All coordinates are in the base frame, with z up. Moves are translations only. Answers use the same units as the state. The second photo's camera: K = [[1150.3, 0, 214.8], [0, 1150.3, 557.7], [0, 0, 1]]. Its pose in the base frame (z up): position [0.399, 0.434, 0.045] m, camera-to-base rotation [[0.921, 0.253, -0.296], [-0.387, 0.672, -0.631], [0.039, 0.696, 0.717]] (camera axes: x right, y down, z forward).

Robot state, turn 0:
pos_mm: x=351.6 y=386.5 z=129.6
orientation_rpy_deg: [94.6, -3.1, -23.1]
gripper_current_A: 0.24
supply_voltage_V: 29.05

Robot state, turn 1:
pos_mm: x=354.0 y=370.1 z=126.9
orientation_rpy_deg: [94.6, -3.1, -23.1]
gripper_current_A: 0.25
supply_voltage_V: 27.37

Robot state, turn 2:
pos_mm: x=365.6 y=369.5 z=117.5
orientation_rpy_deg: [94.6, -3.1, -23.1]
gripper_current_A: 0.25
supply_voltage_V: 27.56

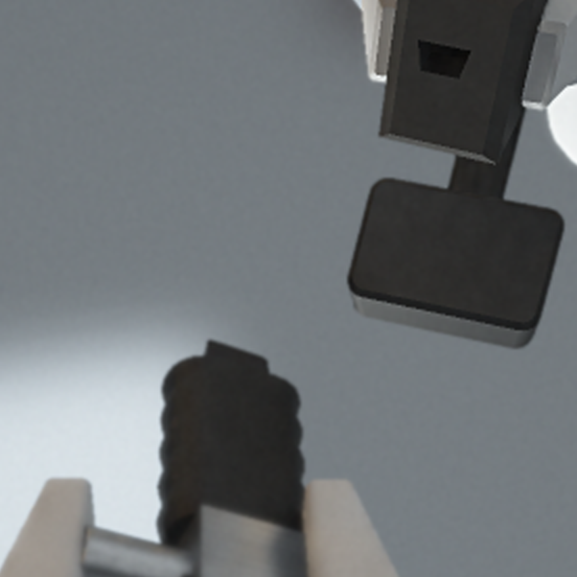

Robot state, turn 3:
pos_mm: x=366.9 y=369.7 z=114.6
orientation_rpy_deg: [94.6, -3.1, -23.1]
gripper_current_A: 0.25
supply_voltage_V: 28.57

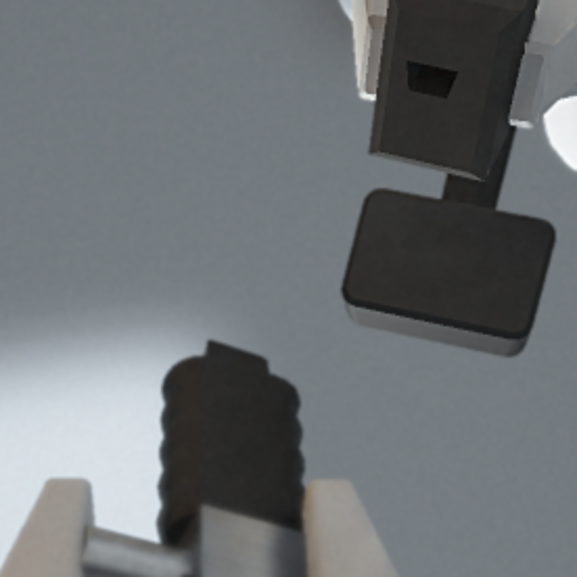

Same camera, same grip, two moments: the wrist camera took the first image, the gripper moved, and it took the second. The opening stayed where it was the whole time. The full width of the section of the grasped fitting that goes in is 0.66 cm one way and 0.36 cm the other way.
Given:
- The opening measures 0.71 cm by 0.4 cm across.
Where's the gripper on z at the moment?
114.6 mm
